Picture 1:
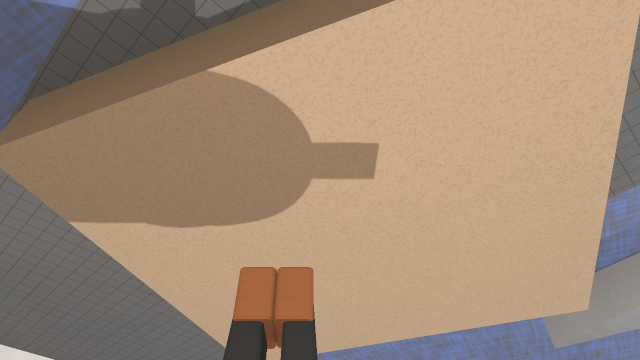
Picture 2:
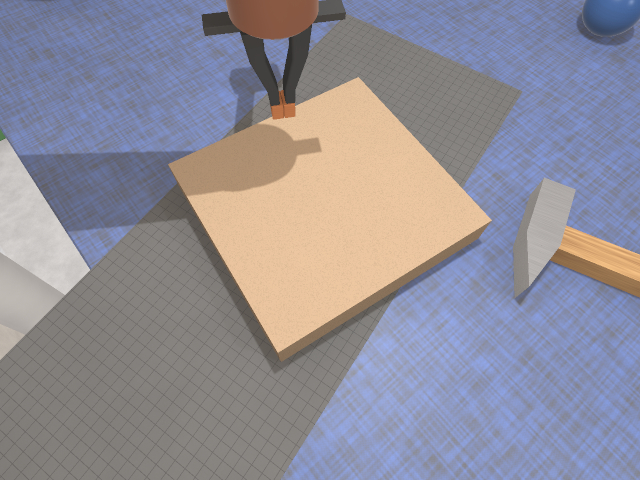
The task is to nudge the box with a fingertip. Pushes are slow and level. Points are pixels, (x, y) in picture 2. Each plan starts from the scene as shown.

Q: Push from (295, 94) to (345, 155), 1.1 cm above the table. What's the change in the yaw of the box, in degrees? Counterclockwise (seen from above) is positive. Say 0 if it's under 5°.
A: -17

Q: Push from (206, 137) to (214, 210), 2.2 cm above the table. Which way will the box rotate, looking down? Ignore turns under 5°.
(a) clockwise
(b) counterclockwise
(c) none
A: b

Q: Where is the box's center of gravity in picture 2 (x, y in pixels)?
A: (324, 201)

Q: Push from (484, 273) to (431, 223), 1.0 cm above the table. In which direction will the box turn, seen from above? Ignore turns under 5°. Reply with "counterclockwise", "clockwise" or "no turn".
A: counterclockwise

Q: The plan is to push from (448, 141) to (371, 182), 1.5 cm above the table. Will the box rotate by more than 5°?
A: No

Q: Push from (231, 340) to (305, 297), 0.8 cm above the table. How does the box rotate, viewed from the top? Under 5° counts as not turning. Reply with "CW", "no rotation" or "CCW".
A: CCW

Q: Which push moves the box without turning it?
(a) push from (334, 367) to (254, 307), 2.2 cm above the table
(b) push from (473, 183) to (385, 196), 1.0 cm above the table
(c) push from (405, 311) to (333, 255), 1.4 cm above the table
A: (b)
